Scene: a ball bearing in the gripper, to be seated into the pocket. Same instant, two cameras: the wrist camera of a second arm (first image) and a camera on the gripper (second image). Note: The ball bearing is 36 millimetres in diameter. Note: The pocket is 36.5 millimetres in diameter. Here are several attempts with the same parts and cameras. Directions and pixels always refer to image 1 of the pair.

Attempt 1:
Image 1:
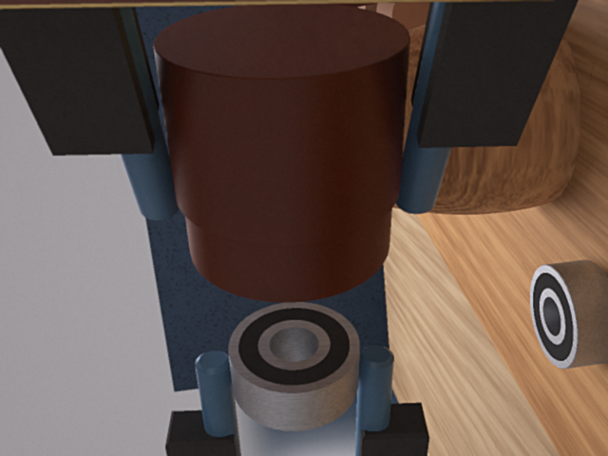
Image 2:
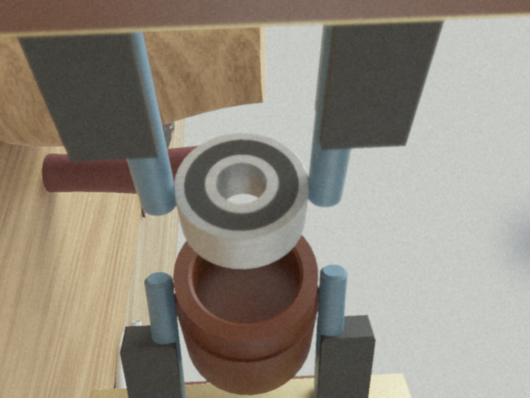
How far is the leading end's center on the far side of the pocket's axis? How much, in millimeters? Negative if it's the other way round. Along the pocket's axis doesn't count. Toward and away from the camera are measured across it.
0.0

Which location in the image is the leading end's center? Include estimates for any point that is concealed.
(294, 343)

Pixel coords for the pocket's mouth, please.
(290, 239)

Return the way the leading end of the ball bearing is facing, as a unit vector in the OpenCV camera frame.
[-0.02, -0.84, -0.54]

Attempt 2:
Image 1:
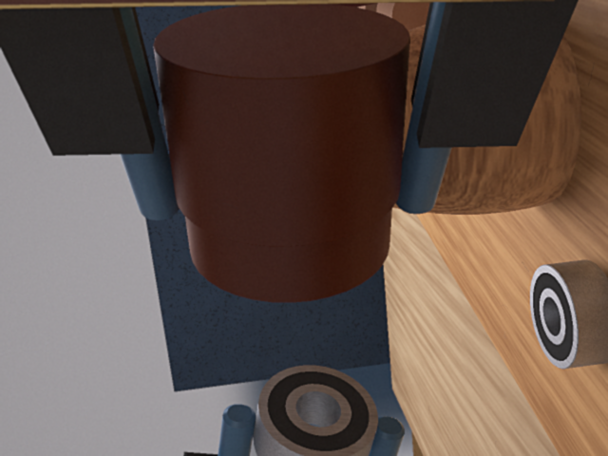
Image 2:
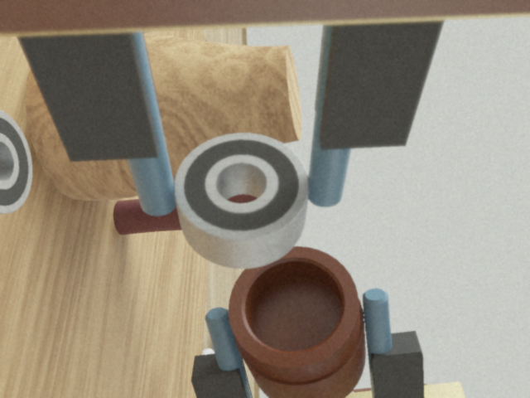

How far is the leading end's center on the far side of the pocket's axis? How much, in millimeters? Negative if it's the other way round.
0.4

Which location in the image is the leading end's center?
(318, 408)

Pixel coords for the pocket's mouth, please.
(290, 239)

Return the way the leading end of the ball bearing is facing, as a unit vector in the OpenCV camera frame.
[0.15, -0.84, -0.53]

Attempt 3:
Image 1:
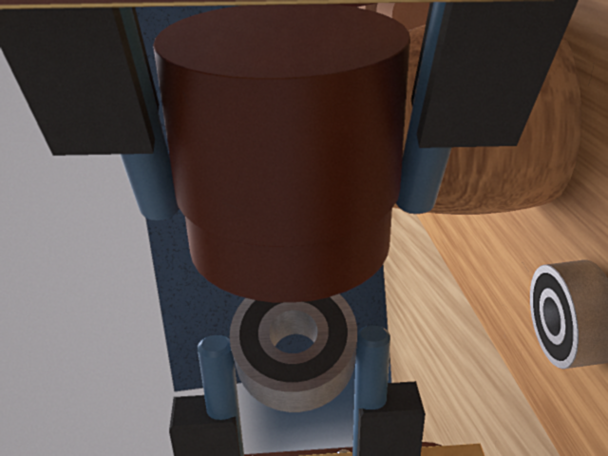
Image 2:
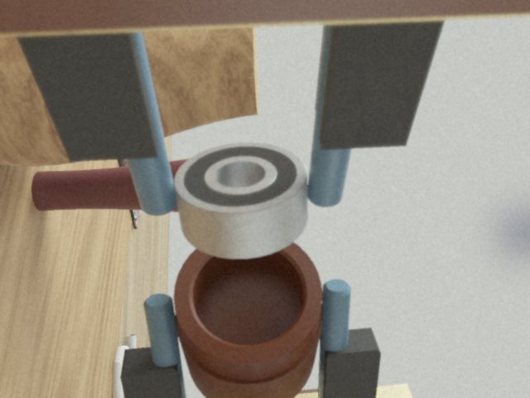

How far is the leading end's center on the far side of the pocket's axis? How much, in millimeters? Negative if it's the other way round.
5.4

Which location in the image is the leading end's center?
(293, 331)

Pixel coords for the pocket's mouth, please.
(290, 239)

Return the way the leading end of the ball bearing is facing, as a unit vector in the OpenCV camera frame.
[-0.03, -0.60, -0.80]

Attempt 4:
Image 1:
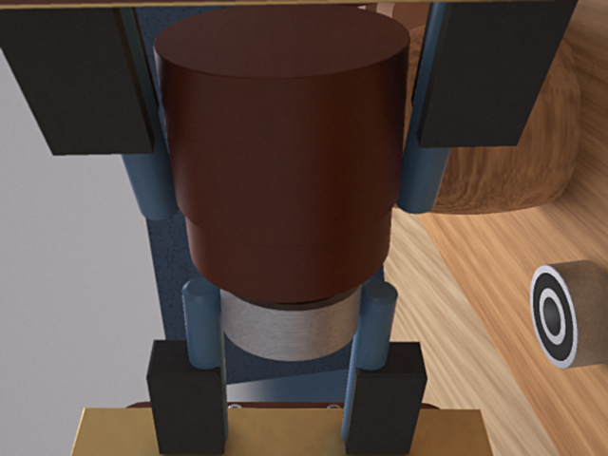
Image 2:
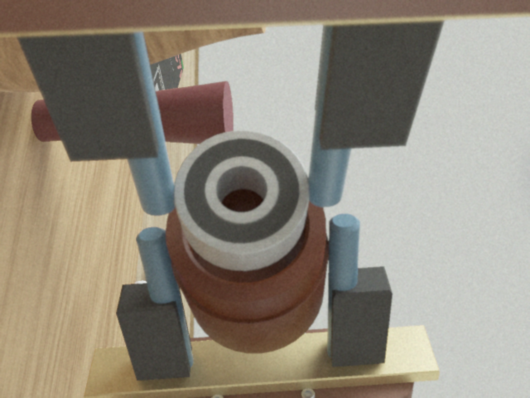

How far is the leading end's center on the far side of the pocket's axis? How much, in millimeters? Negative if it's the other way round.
-0.2

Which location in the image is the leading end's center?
(291, 271)

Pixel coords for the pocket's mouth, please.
(290, 239)

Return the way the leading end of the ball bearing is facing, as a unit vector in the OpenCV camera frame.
[0.03, -0.89, -0.45]
